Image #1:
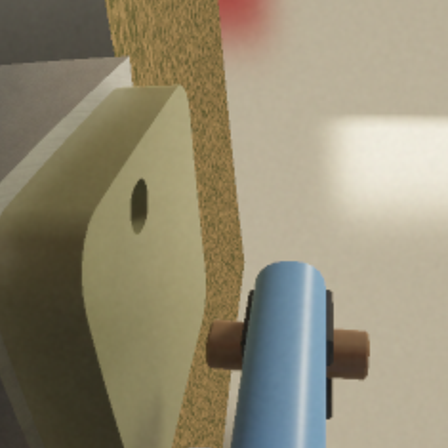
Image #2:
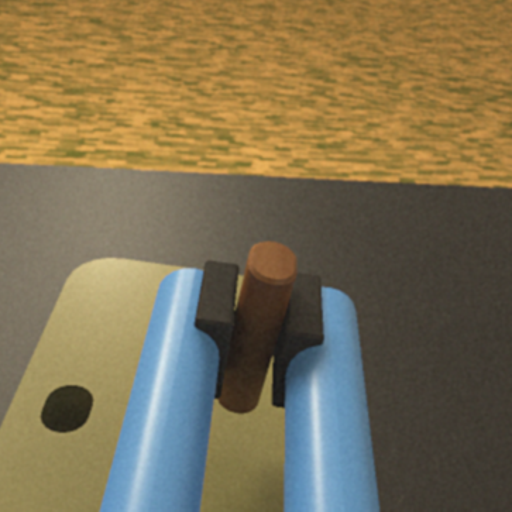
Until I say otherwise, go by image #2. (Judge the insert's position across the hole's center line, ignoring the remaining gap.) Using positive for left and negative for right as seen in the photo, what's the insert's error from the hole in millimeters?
-32.1 mm

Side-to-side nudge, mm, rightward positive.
-32.1 mm

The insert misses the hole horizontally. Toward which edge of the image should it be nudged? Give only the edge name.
left

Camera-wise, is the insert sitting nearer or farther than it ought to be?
nearer

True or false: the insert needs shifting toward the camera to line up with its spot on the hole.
False

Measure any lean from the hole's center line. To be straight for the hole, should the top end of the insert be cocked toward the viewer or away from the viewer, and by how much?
Away from the viewer, 3°

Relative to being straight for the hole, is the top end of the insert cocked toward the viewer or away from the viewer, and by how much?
Toward the viewer, 3°

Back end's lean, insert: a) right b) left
a

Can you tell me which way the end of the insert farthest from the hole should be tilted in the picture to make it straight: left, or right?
Left

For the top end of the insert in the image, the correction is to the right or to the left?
left
